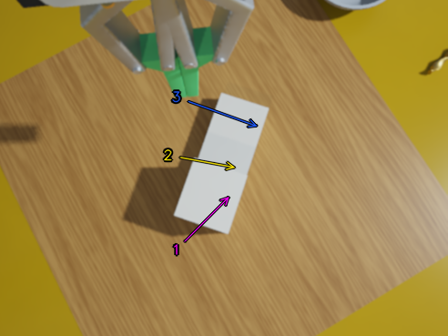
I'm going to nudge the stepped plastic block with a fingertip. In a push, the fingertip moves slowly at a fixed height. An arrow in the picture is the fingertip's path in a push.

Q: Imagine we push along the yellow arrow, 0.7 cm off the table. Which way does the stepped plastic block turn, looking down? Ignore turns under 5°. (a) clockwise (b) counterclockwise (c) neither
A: a
